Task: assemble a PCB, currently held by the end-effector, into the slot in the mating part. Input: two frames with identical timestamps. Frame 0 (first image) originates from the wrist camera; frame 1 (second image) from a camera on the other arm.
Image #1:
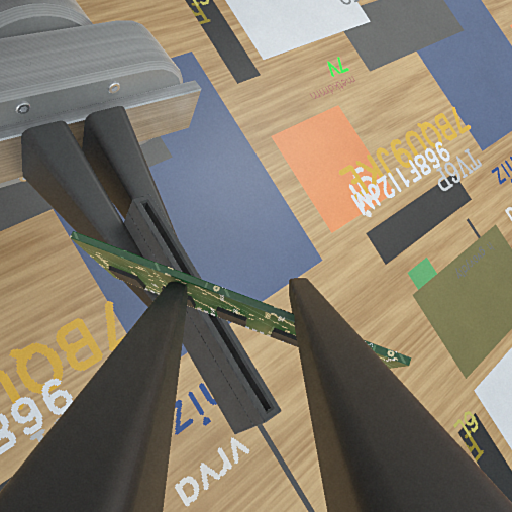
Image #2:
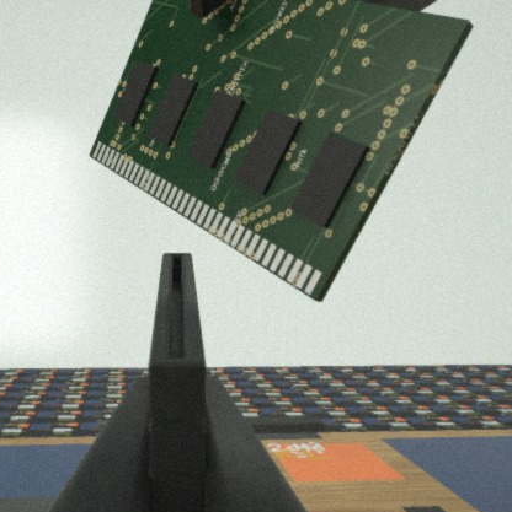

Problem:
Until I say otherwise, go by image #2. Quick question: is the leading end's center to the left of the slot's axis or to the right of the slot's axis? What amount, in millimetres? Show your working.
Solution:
Leading end at [181, 214], slot at [177, 289]
Gap along the axis ≈ 11.7 mm
Pushed straight in, it lands at [181, 276]
Its miss has a component of 4.1 px right
Scale that way ≈ 5.5 px/mm
Offset = 4.1 / 5.5 = 0.7 mm
So: Right, 0.7 mm

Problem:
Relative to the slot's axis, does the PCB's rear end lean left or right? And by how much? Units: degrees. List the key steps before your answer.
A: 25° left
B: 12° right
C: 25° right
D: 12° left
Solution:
Leading end at [181, 214]
30 mm back along its center line: [254, 55]
If it were straight, that would be at [181, 38]
The difference has a component of 73.4 px right
At about 5.81 px/mm, that's 73.4 / 5.81 = 12.6 mm
Its rear end leans asin(12.6 / 30) = 25° that way, so its leading end points left
So: C

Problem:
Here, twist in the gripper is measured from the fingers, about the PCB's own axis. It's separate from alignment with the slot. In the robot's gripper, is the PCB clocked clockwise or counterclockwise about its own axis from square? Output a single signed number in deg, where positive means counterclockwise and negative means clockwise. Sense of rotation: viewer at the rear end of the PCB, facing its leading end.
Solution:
-22

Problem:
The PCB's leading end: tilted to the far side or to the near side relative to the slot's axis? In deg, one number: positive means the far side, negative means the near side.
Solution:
+1

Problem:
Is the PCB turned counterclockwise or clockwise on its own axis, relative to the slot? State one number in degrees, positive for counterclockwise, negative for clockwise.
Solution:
+38

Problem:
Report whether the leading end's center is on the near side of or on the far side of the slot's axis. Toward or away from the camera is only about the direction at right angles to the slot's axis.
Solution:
Far side

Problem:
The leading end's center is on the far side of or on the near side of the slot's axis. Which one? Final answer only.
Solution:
Far side

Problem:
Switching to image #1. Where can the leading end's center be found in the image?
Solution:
[235, 320]

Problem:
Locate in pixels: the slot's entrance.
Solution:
[203, 300]

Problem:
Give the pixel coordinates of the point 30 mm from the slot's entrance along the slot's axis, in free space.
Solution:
[240, 257]

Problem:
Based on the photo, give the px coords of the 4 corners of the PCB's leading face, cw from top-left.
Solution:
[121, 274], [358, 364], [356, 370], [119, 279]

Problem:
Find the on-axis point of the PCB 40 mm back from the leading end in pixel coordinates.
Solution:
[233, 296]

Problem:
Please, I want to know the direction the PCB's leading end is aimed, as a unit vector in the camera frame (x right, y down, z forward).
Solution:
[0.03, 0.27, 0.96]

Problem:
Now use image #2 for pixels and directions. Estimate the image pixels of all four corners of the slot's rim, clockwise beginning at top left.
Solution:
[172, 255], [181, 255], [185, 353], [169, 353]

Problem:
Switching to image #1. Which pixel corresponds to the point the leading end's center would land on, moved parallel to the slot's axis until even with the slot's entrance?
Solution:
[221, 333]

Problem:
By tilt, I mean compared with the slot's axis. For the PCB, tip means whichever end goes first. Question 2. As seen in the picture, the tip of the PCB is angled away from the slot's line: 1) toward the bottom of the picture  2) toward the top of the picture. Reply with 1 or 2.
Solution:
2

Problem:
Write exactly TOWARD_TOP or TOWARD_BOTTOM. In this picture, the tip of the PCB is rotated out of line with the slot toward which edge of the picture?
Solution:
TOWARD_TOP

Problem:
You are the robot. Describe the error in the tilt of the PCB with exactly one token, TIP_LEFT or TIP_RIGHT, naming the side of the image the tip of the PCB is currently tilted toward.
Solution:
TIP_RIGHT

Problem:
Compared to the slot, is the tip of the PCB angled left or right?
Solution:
Right.
